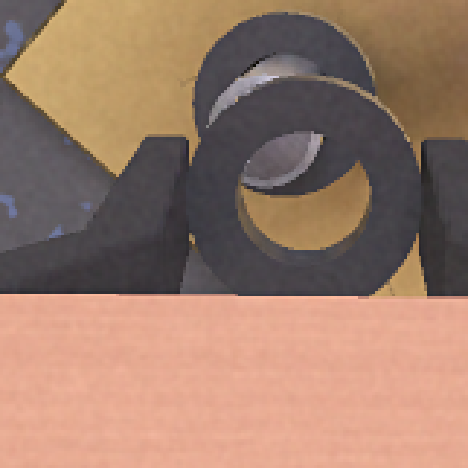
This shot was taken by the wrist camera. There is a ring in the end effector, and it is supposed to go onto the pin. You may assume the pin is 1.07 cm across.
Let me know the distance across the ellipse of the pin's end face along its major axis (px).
96
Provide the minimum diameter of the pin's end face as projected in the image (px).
94
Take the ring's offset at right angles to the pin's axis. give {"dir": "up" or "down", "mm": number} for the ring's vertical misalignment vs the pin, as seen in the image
{"dir": "down", "mm": 4.1}
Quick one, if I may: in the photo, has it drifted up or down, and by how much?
Down, 4.1 mm
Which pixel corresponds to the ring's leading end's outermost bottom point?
(305, 298)
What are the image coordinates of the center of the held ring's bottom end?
(306, 187)
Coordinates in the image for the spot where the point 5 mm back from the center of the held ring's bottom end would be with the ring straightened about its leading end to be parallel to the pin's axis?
(302, 196)
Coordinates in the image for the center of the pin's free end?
(263, 132)
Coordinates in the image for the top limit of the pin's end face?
(263, 84)
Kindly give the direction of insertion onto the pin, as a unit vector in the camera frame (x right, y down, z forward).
[0.08, -0.21, 0.97]
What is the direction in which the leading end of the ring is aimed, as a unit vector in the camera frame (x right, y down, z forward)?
[0.05, -0.19, 0.98]
